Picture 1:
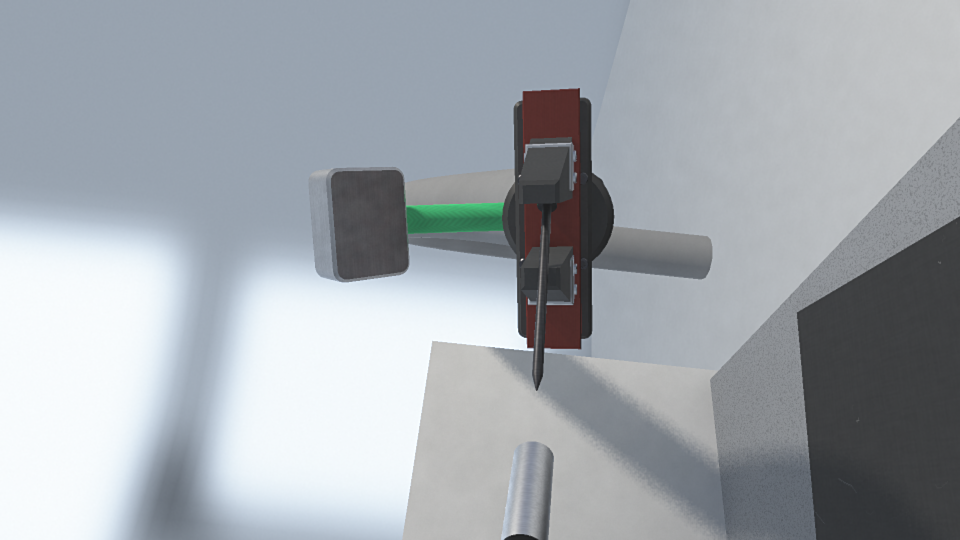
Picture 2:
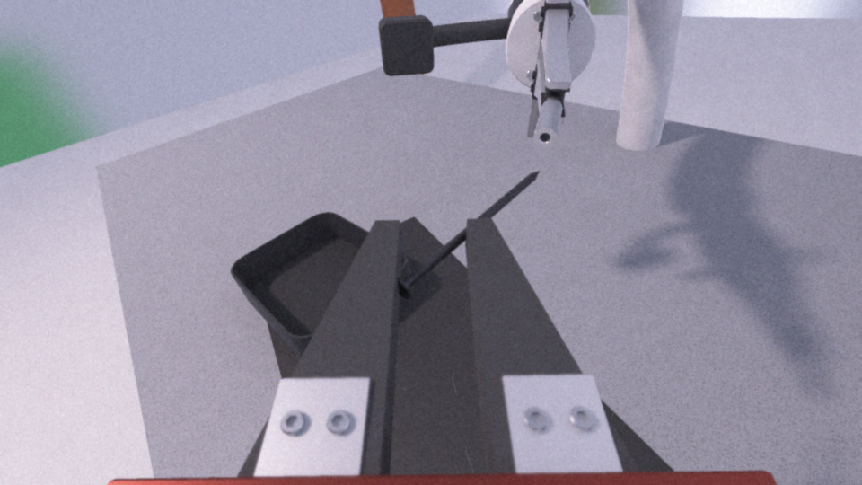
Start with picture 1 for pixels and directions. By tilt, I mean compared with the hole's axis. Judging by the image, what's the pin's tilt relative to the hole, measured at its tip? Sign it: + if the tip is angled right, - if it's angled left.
3.0°
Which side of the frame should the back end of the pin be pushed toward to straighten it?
Right
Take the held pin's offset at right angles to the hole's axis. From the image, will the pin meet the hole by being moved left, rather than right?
No
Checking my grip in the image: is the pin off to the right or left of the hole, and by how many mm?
Left, 1.1 mm
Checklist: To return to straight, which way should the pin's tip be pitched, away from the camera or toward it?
The tip should be pitched 23.7° toward the camera.
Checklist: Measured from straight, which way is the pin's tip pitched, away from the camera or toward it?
The tip is pitched 23.7° away from the camera.
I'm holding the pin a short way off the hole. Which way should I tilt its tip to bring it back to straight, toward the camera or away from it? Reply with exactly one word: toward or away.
toward
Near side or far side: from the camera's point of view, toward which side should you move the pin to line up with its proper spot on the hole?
Near side
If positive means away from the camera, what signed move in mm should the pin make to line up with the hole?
-0.8 mm
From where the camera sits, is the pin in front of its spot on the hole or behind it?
behind
